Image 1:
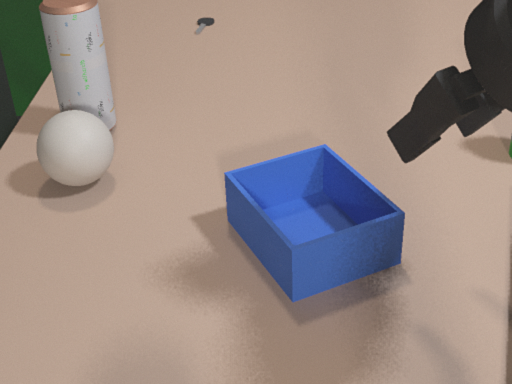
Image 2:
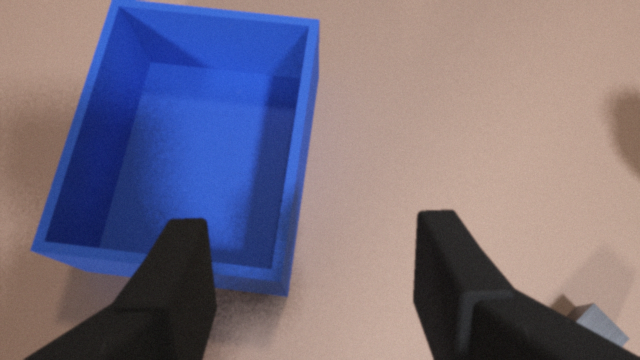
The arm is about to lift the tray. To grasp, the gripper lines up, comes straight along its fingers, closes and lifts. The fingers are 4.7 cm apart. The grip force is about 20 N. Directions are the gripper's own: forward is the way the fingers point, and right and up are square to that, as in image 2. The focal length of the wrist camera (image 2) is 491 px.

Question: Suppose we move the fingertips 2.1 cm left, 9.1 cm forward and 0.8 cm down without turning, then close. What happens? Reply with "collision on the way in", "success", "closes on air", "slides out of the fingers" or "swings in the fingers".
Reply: success

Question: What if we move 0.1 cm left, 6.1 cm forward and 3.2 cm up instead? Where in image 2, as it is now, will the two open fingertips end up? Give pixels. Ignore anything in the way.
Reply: (232, 83) and (376, 79)

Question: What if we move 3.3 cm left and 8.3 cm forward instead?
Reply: (166, 160) and (286, 156)
